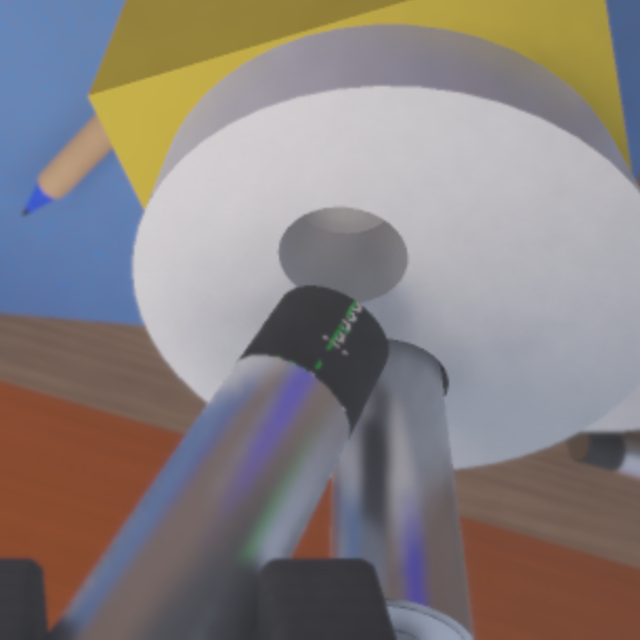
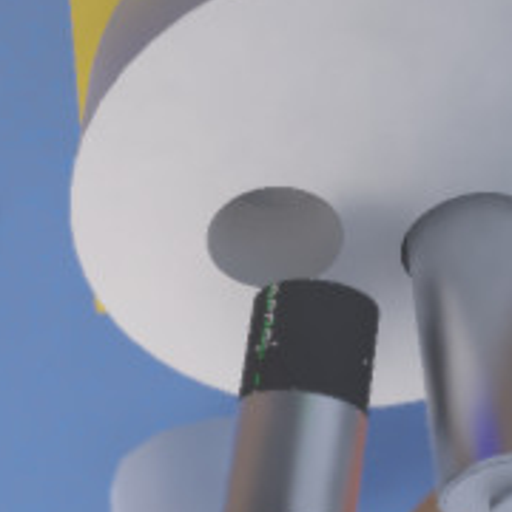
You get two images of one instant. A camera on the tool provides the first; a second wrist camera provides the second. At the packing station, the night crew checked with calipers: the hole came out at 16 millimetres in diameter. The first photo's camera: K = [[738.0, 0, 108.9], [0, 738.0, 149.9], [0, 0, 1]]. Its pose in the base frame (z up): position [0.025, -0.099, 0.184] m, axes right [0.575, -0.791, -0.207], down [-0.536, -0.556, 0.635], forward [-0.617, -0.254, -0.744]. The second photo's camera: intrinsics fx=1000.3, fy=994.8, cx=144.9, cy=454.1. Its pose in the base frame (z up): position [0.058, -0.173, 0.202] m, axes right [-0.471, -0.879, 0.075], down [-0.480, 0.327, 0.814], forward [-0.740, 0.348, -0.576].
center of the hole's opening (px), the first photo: [341, 257]
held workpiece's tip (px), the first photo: [331, 331]
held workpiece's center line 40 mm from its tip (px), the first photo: [161, 618]
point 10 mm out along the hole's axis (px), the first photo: [340, 311]
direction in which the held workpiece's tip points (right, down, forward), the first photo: [0.58, -0.47, 0.67]
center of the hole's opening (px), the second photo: [274, 240]
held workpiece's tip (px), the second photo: [316, 305]
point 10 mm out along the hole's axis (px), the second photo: [275, 302]
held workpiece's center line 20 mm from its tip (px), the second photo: [293, 471]
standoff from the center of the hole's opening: 0.79 cm
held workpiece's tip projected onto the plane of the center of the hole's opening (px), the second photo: [314, 257]
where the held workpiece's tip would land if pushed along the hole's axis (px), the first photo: [332, 288]
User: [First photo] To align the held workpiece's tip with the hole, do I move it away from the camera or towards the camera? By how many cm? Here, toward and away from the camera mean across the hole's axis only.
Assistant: towards, 0.54 cm
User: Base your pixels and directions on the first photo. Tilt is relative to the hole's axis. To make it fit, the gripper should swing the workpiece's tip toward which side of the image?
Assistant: Left
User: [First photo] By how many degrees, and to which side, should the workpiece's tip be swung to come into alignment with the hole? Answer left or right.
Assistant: 20 degrees, left
